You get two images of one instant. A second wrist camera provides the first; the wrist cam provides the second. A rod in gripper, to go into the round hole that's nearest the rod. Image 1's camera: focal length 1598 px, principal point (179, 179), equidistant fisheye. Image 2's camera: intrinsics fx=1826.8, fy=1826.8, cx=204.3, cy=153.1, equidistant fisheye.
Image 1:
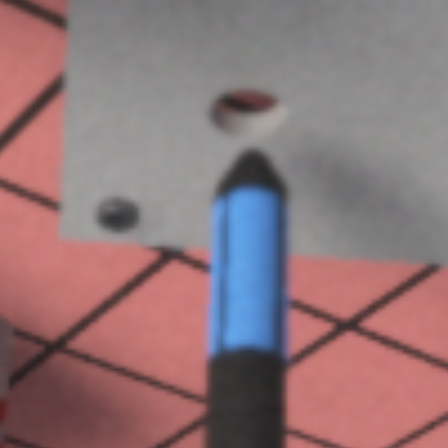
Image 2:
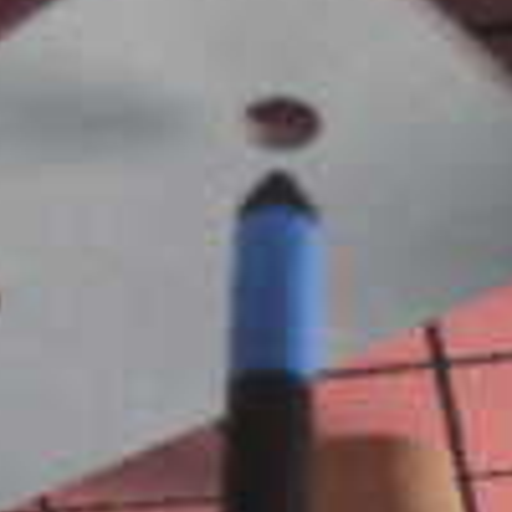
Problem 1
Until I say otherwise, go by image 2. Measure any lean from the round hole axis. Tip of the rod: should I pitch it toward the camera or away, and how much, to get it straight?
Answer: Toward, 3°
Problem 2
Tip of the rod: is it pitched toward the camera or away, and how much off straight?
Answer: Away, 3°
